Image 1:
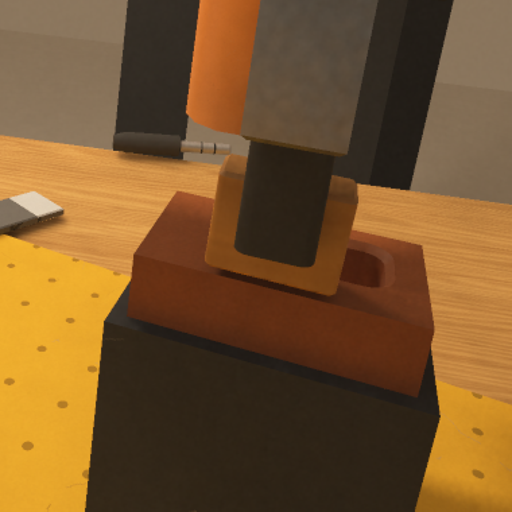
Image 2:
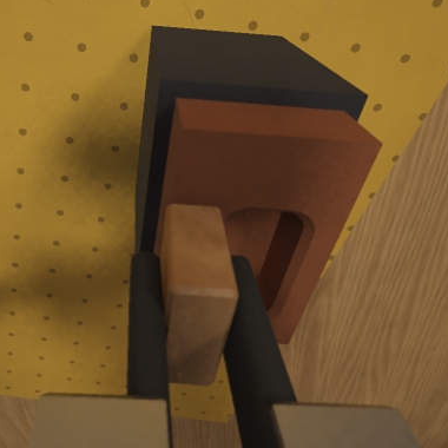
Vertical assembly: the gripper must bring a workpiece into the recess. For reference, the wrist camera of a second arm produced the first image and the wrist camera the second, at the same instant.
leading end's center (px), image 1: (270, 268)
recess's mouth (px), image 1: (308, 249)
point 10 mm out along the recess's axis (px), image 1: (316, 209)
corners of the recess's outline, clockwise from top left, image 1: (241, 217), (385, 250), (387, 287), (228, 249)
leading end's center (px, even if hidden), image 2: (186, 251)
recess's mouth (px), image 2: (251, 273)
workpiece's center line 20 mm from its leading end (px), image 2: (193, 337)
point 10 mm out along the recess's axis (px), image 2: (263, 309)
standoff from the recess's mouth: 2 mm
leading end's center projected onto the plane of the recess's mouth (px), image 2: (185, 245)
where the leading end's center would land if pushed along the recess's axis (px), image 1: (268, 276)
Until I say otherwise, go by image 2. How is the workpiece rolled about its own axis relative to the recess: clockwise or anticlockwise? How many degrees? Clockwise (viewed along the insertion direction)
anticlockwise, 2 degrees
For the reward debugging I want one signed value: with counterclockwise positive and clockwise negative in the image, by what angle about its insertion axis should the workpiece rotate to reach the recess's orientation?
-2°
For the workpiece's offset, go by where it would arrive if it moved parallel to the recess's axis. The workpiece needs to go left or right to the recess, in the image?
Right
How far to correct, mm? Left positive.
-13 mm
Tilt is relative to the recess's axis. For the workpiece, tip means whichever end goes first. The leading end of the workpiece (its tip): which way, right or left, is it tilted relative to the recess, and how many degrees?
Right, 3°
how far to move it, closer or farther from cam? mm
farther, 12 mm
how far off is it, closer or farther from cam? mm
closer, 12 mm
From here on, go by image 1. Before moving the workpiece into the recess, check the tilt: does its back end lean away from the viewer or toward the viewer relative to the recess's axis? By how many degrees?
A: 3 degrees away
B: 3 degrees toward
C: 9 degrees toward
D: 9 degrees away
B
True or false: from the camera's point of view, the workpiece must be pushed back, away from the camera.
True
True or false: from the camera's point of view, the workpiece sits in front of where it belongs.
True
